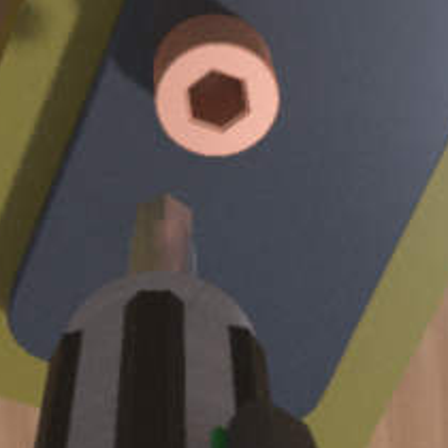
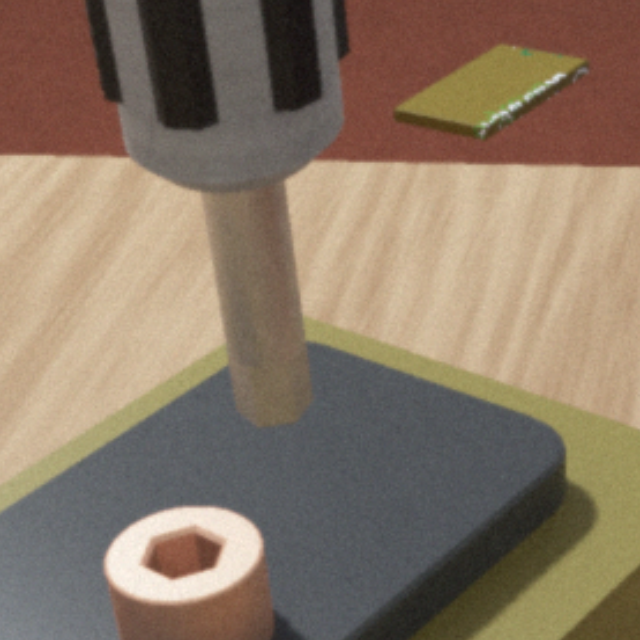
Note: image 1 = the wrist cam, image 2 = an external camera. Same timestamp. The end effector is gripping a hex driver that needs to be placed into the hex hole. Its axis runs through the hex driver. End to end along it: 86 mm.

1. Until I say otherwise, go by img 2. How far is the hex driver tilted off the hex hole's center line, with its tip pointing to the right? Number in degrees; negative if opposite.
1
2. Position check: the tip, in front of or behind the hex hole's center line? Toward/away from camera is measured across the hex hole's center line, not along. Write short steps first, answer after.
Img 2: tip at (275, 408), hex hole at (183, 552)
Img 1: tip at (162, 220), hex hole at (217, 101)
Let g be the gap along the axis, d the offset away from img 2's camera, and s the offset to the right in img 2
s ≈ 14.3 mm
In img 2 it looks 15.9 mm out along the axis: 0.81 g + 0.58 d - 0.02 s = 15.9
In img 1 it looks 17.2 mm out along the axis: 0.43 g + 0.85 d + 0.3 s = 17.2
Solving: g = 14.3 mm, d = 8.0 mm
Answer: Behind
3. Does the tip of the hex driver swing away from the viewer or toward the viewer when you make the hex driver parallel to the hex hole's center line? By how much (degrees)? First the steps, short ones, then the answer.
If it were straight, the hex driver would be seen about 58° from end-on
It's seen about 53° from end-on
Its rear end leans 58 - 53 = 5° toward the viewer, so its tip points away from the viewer
Answer: 5° toward
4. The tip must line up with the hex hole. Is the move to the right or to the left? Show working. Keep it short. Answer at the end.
Tip at (275, 408), hex hole at (183, 552)
Gap along the axis ≈ 14.3 mm
Pushed straight in, it lands at (287, 500)
Its miss has a component of 110.7 px to the right
Scale that way ≈ 7.72 px/mm
Offset = 110.7 / 7.72 = 14.3 mm
Answer: Left
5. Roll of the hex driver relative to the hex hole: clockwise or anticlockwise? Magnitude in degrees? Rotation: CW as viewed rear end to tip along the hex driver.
14° clockwise
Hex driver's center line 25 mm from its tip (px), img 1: (161, 302)
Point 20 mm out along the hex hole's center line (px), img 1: (225, 159)
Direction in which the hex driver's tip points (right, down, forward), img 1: [0.01, -0.21, 0.98]
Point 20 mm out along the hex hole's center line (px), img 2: (160, 419)
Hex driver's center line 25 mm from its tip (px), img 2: (250, 239)
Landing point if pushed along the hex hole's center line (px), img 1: (161, 175)
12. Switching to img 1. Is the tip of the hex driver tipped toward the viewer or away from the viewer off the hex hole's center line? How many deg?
5° away
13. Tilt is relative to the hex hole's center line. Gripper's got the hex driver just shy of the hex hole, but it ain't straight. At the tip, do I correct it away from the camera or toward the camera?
Toward
